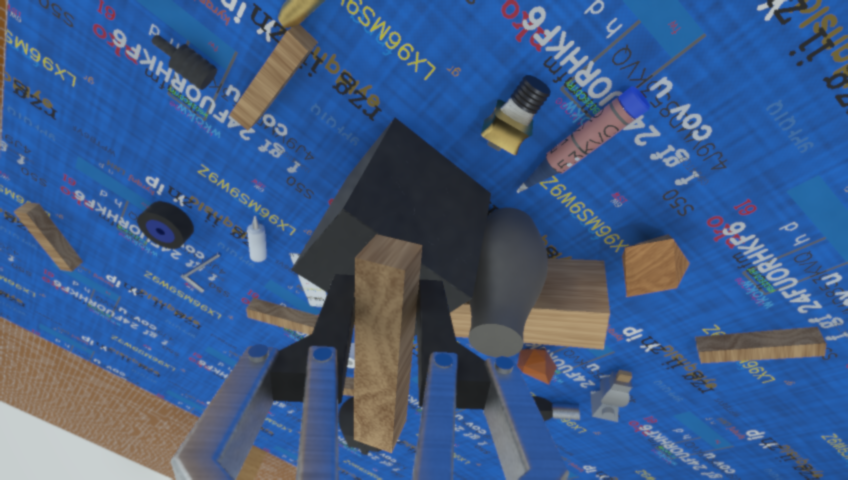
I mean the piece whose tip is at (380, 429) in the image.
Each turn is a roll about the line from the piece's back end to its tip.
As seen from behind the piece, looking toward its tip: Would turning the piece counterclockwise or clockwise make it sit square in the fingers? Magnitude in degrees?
Counterclockwise, 20 degrees
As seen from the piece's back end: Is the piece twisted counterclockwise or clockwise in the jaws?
Clockwise
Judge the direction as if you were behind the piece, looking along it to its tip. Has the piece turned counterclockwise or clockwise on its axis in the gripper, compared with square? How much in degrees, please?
Clockwise, 20 degrees
